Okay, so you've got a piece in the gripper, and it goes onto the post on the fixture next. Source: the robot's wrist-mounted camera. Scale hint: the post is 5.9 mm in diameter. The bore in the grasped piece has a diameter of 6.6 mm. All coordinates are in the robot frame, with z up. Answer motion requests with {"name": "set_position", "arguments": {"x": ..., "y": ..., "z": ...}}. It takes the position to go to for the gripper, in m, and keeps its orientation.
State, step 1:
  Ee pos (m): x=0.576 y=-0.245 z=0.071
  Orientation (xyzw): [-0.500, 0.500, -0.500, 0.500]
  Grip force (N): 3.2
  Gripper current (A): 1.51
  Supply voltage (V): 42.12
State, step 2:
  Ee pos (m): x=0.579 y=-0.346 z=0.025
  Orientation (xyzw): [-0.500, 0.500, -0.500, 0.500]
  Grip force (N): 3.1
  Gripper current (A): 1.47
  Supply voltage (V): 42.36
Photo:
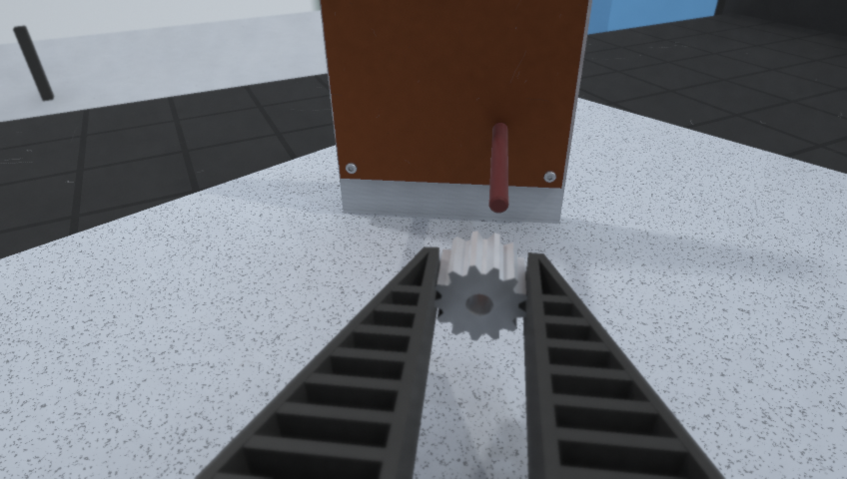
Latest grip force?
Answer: 3.1 N
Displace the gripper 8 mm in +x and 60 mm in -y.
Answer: {"name": "set_position", "arguments": {"x": 0.587, "y": -0.406, "z": 0.025}}
